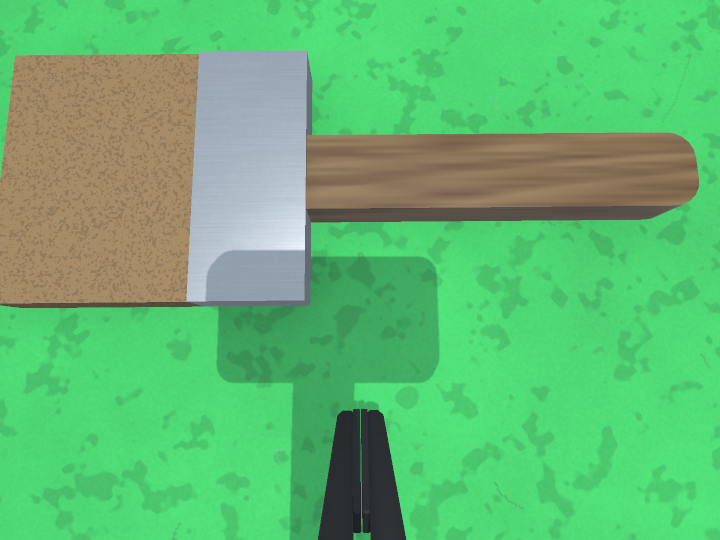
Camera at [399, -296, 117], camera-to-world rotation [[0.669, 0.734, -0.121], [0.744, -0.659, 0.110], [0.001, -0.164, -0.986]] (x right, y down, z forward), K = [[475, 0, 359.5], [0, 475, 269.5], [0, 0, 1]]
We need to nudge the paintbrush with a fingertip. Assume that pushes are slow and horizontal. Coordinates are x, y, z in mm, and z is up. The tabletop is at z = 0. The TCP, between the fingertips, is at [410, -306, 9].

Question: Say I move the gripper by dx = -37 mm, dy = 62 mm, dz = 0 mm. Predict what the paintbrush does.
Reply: It slides, and turns counterclockwise by about 15° (seen from above).

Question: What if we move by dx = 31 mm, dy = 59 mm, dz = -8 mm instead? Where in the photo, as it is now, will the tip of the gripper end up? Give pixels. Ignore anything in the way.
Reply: [626, 342]
